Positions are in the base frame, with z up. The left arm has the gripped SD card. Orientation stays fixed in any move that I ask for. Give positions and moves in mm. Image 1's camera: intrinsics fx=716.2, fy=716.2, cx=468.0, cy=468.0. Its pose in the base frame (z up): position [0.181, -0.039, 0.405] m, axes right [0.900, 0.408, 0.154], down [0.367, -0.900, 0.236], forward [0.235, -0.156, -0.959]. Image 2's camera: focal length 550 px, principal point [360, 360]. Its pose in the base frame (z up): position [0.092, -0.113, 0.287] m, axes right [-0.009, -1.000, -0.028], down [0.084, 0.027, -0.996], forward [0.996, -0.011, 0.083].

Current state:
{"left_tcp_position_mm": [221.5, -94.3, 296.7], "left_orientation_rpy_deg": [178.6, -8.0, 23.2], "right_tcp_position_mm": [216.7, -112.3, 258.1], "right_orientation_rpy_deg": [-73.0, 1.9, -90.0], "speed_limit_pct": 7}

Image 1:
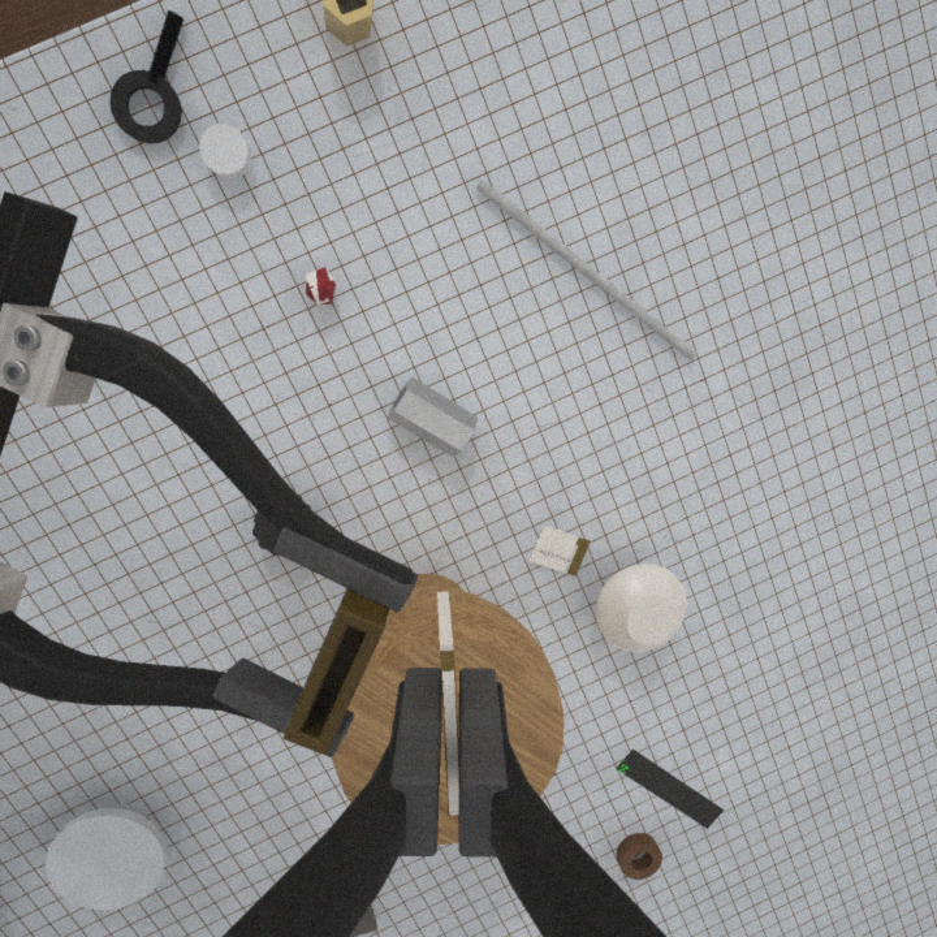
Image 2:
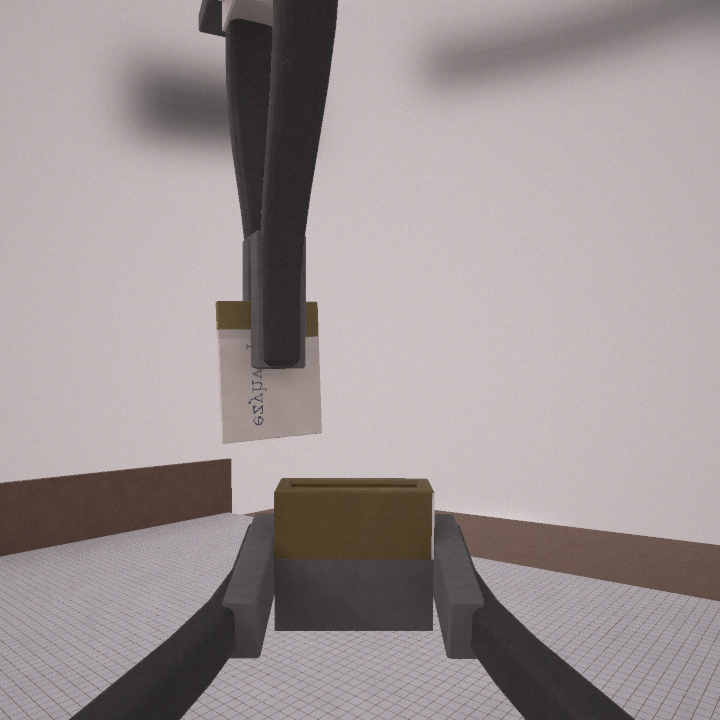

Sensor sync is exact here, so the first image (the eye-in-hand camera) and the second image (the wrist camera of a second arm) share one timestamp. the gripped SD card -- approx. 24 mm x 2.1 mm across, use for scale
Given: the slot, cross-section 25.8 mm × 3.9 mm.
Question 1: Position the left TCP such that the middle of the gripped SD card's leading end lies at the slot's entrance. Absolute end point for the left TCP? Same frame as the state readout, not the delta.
[205.7, -113.2, 287.7]
